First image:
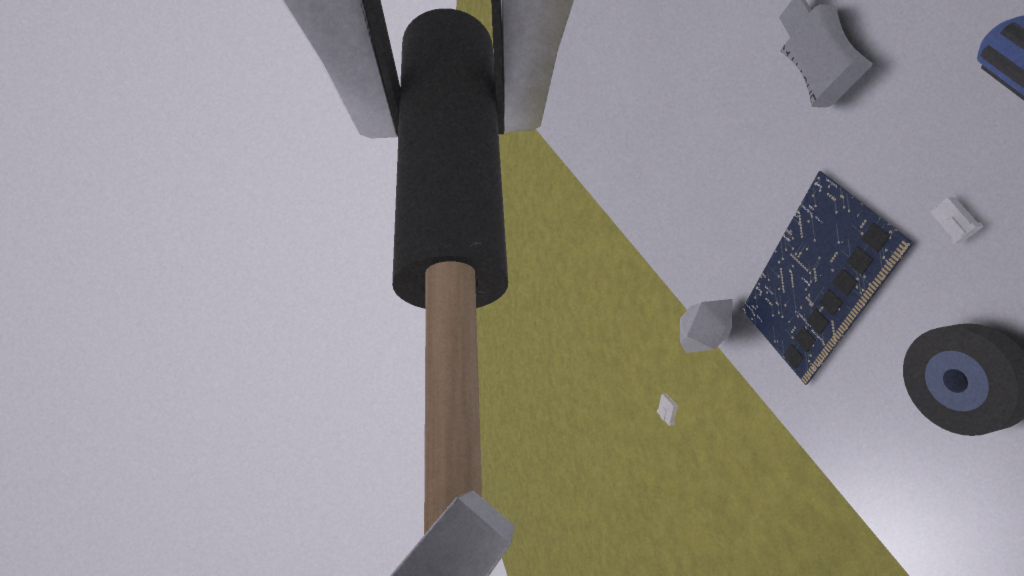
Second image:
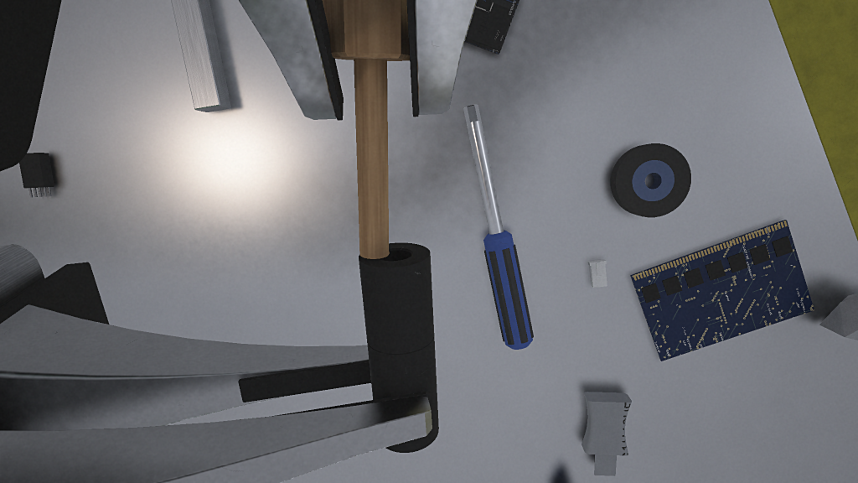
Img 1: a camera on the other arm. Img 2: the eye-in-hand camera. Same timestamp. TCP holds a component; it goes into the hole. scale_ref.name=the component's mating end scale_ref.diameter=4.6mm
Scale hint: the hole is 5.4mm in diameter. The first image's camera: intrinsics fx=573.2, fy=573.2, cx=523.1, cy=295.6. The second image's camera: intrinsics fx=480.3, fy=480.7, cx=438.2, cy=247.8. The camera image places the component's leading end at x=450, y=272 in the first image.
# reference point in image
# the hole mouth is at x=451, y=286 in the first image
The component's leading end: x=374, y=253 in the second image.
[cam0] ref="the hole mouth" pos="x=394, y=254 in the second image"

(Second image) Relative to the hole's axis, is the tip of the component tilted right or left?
Left
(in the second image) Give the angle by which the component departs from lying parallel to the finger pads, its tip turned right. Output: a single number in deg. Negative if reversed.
-3.7
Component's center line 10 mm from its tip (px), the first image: x=451, y=376
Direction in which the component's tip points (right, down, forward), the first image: [-0.06, -0.91, 0.40]
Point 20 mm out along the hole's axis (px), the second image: x=384, y=124
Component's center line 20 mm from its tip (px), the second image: x=371, y=122
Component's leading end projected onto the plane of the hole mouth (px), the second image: x=374, y=255
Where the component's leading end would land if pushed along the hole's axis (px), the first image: x=450, y=270
